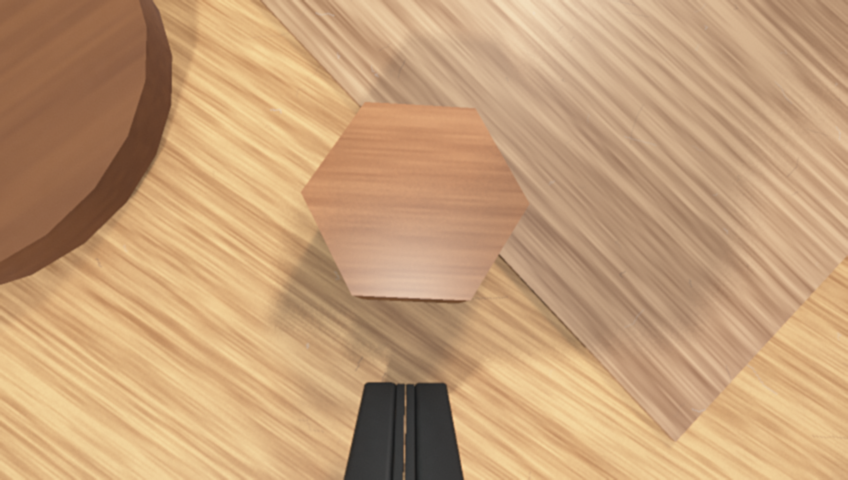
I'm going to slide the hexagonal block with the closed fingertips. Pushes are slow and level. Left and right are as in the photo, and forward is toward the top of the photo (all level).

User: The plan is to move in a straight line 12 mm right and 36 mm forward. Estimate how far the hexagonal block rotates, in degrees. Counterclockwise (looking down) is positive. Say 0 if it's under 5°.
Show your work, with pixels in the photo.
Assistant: The push goes from [405, 413] to [452, 269].
In the photo, it goes mostly up.
The center of mass is at [415, 211].
The push's line passes right of the center of mass.
Pushing up, right of the center of mass, turns it counterclockwise.
Answer: 9
